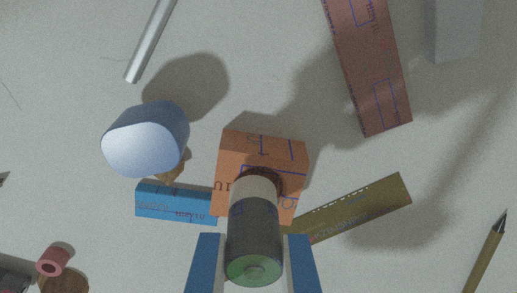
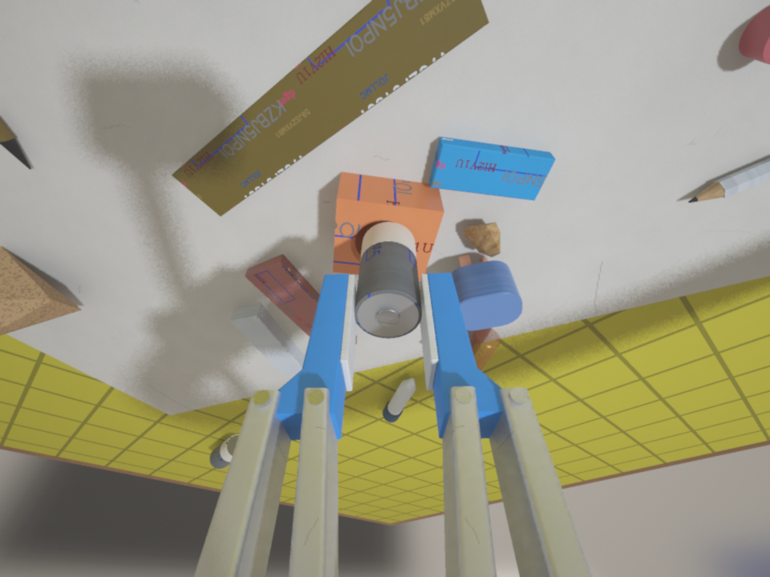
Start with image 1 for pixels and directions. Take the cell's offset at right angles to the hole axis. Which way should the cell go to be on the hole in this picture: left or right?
right
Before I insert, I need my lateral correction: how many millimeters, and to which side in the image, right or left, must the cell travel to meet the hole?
3.6 mm, right
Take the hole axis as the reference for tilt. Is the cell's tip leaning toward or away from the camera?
It's leaning toward the camera.
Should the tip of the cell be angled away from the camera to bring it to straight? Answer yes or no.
yes
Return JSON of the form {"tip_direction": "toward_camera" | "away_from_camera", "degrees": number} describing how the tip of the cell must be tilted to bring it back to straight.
{"tip_direction": "away_from_camera", "degrees": 6}
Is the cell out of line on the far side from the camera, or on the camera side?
On the far side from the camera, 1.5 mm.
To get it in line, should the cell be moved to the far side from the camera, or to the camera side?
To the camera side, 1.5 mm.
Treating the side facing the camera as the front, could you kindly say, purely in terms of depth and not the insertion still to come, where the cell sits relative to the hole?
Behind it
